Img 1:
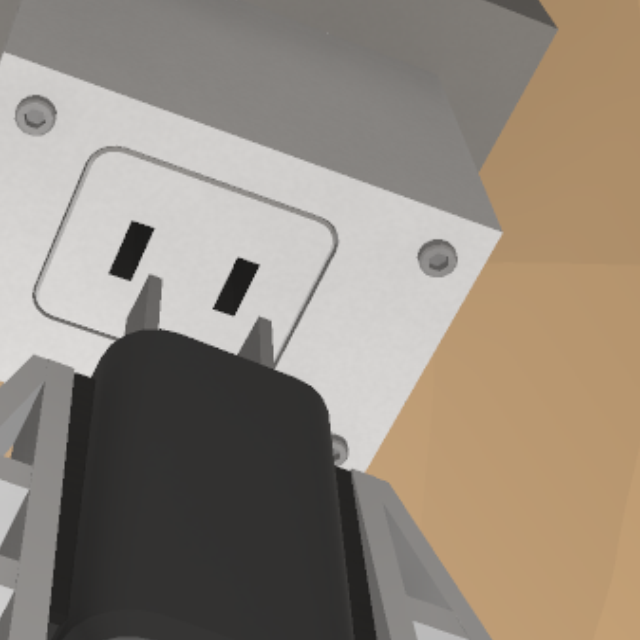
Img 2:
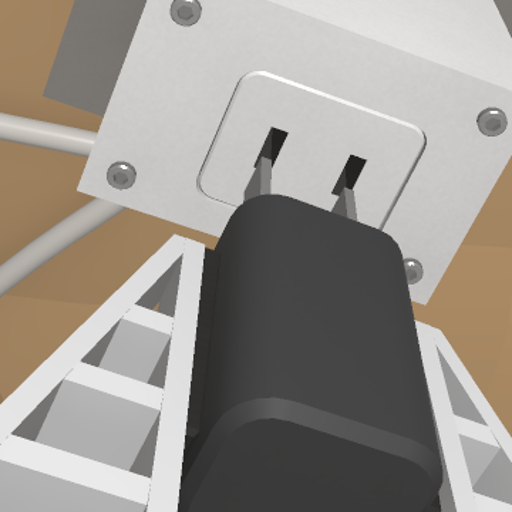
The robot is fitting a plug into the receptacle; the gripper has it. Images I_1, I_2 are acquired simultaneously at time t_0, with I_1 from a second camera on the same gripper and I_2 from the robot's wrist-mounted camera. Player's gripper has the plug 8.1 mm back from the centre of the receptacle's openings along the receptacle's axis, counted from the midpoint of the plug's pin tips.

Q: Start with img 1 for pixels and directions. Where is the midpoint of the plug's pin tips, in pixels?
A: (199, 317)
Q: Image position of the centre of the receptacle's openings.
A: (184, 269)
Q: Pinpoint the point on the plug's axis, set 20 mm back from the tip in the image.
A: (194, 445)
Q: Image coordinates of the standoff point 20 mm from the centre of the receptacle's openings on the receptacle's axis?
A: (181, 382)
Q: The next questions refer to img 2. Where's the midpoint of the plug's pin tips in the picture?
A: (298, 189)
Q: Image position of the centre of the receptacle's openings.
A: (310, 163)
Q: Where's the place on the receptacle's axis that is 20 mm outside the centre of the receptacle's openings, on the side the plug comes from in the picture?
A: (311, 247)
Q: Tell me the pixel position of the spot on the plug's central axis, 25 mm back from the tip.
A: (303, 310)
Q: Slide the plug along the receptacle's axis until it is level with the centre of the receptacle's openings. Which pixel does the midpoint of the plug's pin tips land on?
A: (298, 158)
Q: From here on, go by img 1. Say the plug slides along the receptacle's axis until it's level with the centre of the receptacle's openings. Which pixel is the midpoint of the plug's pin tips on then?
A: (199, 275)
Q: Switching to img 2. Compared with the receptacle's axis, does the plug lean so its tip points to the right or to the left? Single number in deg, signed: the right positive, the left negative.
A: -1
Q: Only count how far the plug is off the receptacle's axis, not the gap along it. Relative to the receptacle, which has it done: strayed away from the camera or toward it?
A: toward
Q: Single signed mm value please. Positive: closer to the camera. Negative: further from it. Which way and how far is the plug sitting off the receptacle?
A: 0.9
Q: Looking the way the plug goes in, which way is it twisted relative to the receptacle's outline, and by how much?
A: Clockwise, 2°
